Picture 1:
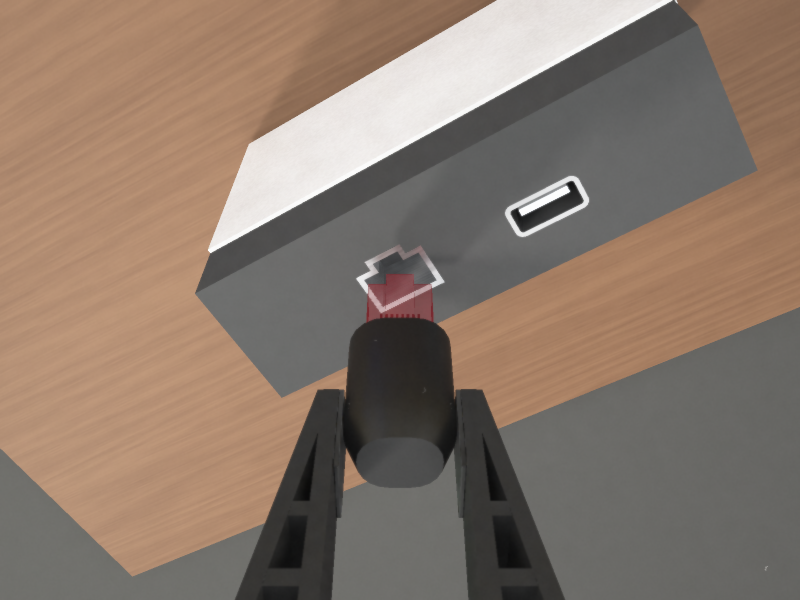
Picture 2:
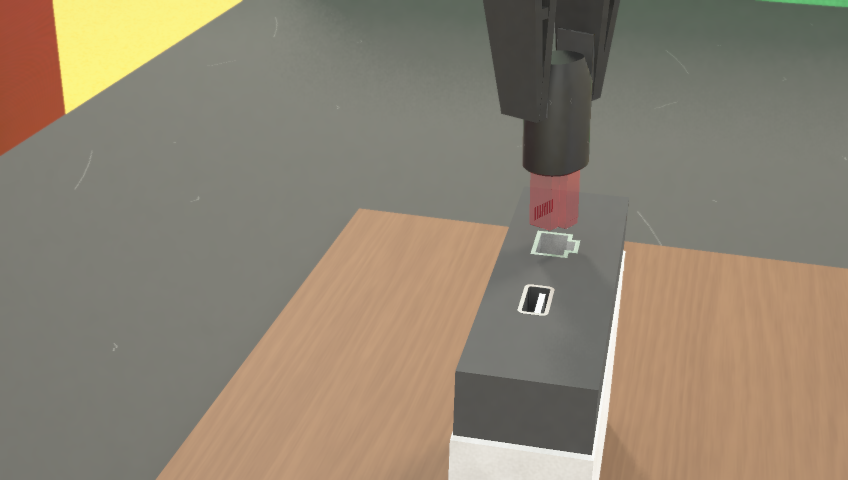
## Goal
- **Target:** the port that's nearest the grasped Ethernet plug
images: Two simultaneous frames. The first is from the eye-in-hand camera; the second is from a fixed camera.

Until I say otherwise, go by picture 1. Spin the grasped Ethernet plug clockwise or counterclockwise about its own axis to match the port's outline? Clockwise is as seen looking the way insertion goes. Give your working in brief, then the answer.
Across its tip, its midline runs from (368, 298) to (431, 298)
Matched to the port, that would run from (373, 311) to (427, 284)
So it's rolled about 31° clockwise
So: Counterclockwise

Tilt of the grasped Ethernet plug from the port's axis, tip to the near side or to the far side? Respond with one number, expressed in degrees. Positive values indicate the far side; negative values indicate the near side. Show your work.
Tip at (400, 298)
30 mm back along its center line: (400, 406)
If it were straight, that would be at (398, 400)
The difference has a component of 6.7 px to the far side
At about 4.99 px/mm, that's 6.7 / 4.99 = 1.3 mm
Its back end leans asin(1.3 / 30) = 2° that way, so its tip points to the near side
So: -2
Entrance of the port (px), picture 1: (400, 280)
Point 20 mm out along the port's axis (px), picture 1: (399, 340)
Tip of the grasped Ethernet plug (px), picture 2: (553, 221)
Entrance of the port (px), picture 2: (552, 244)
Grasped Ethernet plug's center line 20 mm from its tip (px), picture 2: (556, 146)
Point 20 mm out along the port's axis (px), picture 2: (557, 171)
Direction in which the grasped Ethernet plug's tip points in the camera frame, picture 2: [0.02, 0.91, 0.41]
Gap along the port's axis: 6.5 mm
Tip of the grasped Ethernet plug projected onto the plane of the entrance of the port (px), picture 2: (552, 244)
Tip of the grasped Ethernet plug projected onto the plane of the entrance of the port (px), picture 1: (400, 280)

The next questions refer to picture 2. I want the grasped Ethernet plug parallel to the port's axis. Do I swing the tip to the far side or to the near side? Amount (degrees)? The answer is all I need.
1 deg to the far side

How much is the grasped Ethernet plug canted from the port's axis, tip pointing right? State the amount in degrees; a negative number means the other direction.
+2
